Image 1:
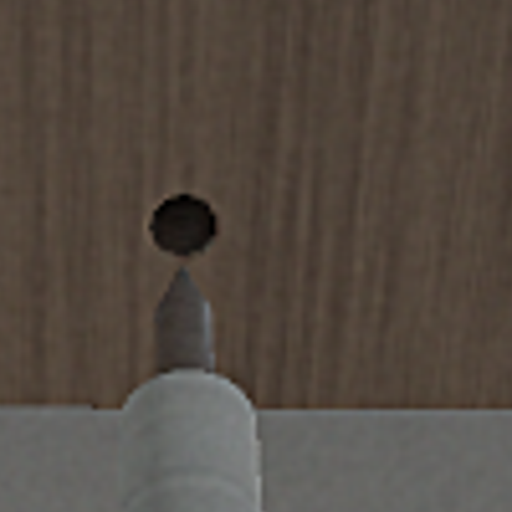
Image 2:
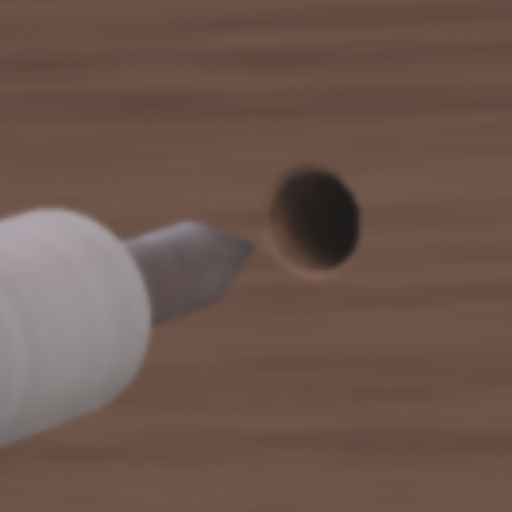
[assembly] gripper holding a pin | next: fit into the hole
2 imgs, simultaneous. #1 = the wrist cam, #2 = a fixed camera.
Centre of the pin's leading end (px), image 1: (181,271)
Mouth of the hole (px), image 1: (182,227)
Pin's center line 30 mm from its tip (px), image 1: (188,467)
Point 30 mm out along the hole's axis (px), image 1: (195,400)
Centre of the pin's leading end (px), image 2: (249,246)
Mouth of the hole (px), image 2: (311,222)
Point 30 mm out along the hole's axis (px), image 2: (64,291)
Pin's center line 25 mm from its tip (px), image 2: (52,313)
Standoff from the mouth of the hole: 8.2 mm
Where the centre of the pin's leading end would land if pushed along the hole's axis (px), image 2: (312,228)
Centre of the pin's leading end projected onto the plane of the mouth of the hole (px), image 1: (178,227)
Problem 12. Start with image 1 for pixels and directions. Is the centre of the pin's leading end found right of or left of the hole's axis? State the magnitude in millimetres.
Left, 0.4 mm
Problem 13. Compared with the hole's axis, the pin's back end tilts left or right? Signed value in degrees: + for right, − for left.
-1
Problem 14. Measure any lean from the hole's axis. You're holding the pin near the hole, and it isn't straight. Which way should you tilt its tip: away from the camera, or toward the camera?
away
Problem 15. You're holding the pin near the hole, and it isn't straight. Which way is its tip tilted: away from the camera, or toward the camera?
toward
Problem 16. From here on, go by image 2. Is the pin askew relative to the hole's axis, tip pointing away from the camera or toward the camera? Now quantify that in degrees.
Away, 2 degrees
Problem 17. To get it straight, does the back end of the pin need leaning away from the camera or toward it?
Away from the camera
